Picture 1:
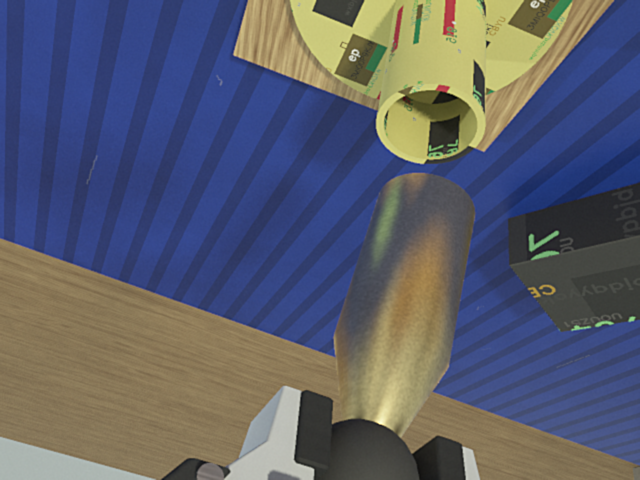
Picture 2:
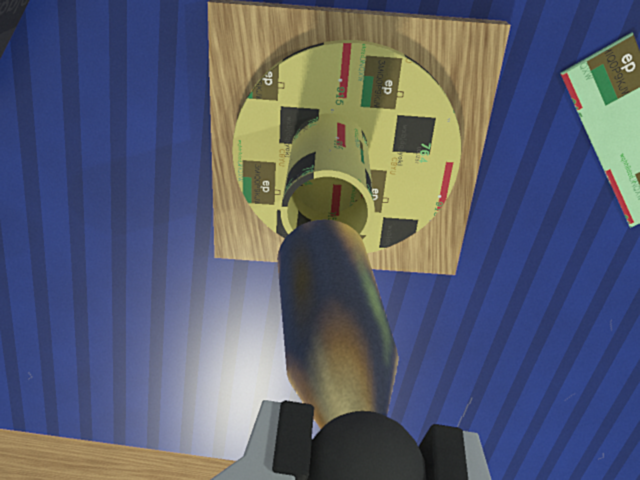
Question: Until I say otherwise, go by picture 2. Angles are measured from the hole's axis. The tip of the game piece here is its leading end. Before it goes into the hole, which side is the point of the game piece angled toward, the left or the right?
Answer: It's angled toward the left.
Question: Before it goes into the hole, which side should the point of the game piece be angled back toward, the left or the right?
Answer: It should be angled back toward the right.
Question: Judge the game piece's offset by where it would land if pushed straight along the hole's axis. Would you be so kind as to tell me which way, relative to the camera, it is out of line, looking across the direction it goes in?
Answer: Toward the camera
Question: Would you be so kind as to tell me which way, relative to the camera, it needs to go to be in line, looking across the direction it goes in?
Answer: Away from the camera
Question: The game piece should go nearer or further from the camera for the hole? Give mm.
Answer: Further, 1.4 mm.
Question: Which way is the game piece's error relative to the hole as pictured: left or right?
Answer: Left
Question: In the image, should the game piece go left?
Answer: No
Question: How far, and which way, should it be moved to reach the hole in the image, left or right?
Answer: 1.4 mm right
